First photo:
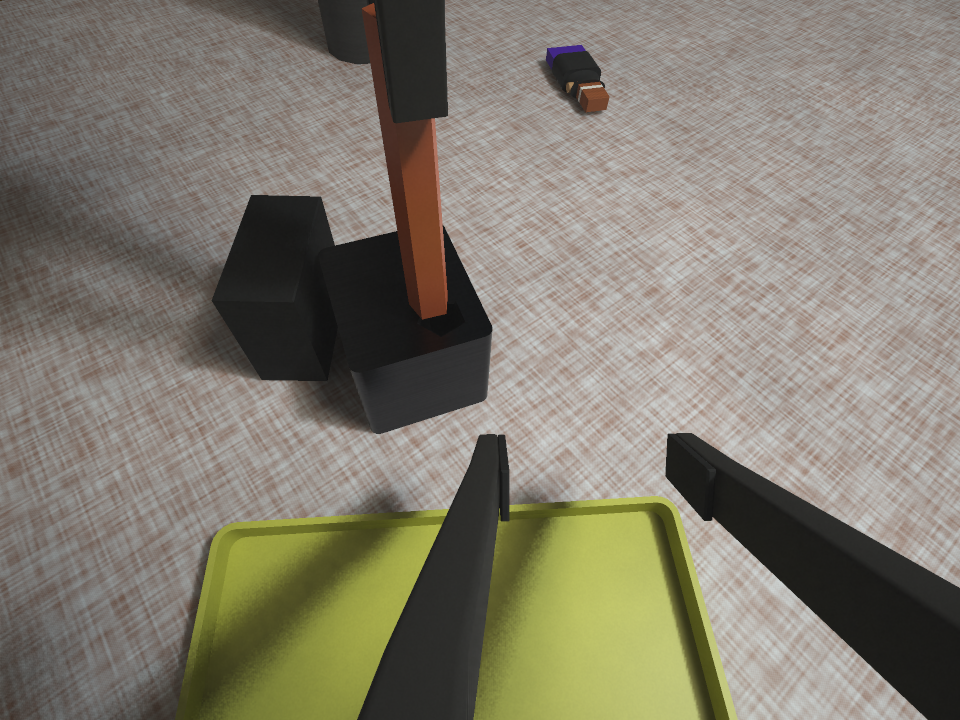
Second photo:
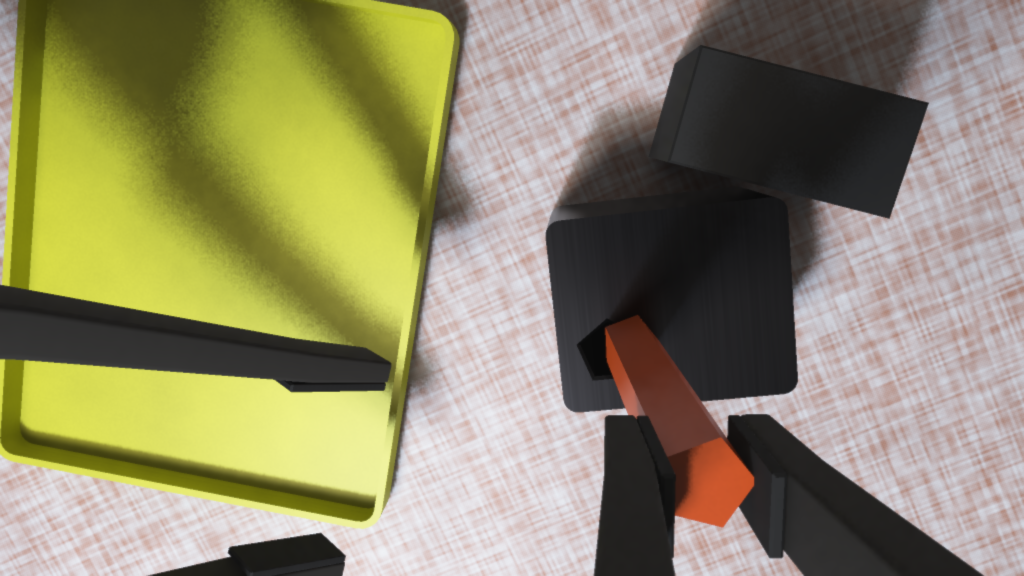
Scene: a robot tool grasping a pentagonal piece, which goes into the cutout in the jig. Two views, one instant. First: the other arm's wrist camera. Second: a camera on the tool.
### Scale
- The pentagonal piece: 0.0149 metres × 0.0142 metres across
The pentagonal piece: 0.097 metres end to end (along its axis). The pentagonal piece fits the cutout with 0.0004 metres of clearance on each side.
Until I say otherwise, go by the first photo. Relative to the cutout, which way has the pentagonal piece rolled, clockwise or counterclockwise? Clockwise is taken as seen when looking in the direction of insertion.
Clockwise
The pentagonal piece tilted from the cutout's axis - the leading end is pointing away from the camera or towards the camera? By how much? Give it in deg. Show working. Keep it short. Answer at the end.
If it were straight, the pentagonal piece would be seen about 39° from end-on
It's seen about 43° from end-on
Its rear end leans 43 - 39 = 4° away from the camera, so its leading end points towards the camera
Final answer: 4° towards
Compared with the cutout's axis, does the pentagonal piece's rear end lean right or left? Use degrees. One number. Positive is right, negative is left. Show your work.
Leading end at (430, 304)
50 mm back along its center line: (417, 189)
If it were straight, that would be at (420, 195)
The difference has a component of 3.3 px left
At about 3.41 px/mm, that's 3.3 / 3.41 = 1.0 mm
Its rear end leans asin(1.0 / 50) = 1° that way, so its leading end points right
Final answer: -1
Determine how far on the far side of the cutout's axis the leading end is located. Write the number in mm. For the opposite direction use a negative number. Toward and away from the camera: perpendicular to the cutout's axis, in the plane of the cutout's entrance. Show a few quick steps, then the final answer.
The first photo: leading end at (430, 304), cutout at (441, 316)
The second photo: leading end at (629, 342), cutout at (610, 351)
Let g be the gap along the axis, d the offset away from the first photo's camera, and s the offset to the right in the first photo
s ≈ -3.8 mm
In the first photo it looks 4.8 mm out along the axis: 0.62 g + 0.79 d + 0.01 s = 4.8
In the second photo it looks 5.5 mm across the axis (right is positive): 0.95 d - 0.32 s = 5.5
Solving: g = 2.1 mm, d = 4.5 mm
Final answer: 4.5
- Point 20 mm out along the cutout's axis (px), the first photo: (439, 280)
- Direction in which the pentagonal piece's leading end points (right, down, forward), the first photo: [0.00, 0.59, 0.81]
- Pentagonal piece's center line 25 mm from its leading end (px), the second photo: (642, 366)
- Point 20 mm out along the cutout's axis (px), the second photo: (613, 371)
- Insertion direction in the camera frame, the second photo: [0.07, -0.18, 0.98]
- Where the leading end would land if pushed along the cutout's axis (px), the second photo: (629, 340)
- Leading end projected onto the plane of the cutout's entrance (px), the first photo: (430, 307)
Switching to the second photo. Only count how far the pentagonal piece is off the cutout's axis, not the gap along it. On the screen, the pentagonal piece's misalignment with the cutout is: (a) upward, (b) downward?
(a) upward
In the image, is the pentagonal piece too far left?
No
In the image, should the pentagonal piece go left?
Yes
